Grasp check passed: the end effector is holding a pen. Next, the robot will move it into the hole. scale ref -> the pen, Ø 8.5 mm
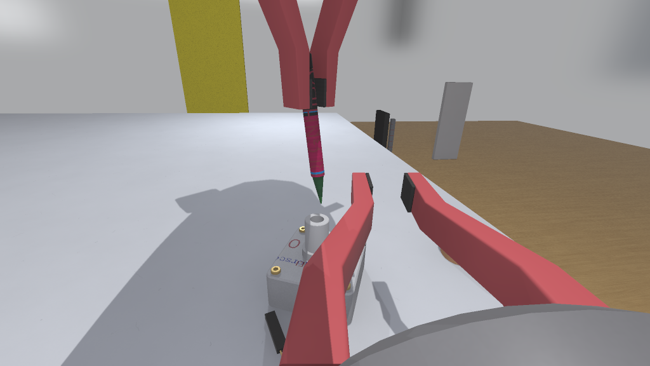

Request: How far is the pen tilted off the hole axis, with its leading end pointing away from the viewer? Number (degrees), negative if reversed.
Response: -5

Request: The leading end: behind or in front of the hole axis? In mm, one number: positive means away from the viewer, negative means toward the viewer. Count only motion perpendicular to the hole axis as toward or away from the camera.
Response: 2

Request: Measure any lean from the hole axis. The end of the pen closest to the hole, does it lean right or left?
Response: It leans right.

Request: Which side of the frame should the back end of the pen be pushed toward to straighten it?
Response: Right
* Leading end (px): (321, 203)
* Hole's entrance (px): (317, 219)
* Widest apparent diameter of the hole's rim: 14 px
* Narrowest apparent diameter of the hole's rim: 7 px
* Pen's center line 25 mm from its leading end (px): (316, 165)
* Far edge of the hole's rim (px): (317, 215)
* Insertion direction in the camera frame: [-0.02, 0.92, 0.38]
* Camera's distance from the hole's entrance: 17.6 cm
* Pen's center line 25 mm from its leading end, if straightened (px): (321, 166)
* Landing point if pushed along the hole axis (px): (320, 217)
